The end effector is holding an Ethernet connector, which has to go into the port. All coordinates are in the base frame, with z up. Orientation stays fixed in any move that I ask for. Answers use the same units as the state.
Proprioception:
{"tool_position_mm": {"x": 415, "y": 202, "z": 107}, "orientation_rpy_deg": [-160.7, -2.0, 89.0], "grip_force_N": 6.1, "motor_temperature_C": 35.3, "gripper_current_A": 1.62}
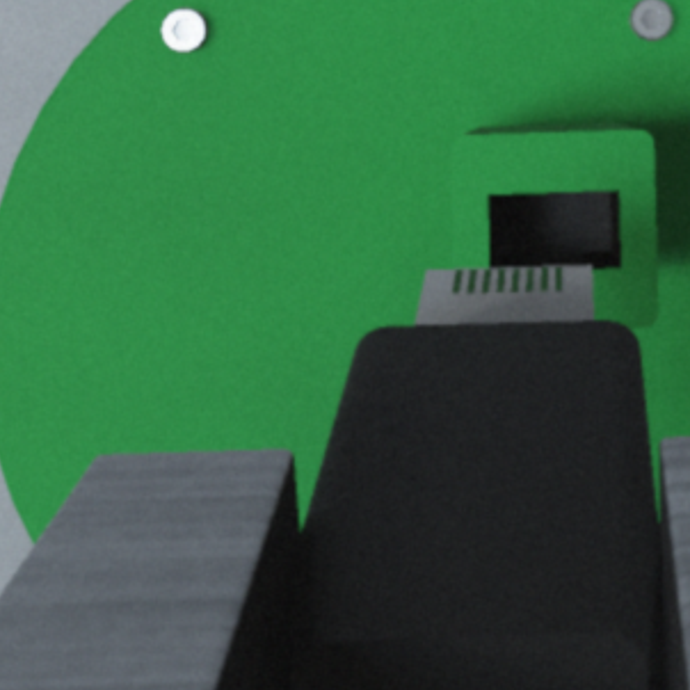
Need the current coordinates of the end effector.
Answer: {"x": 415, "y": 202, "z": 107}
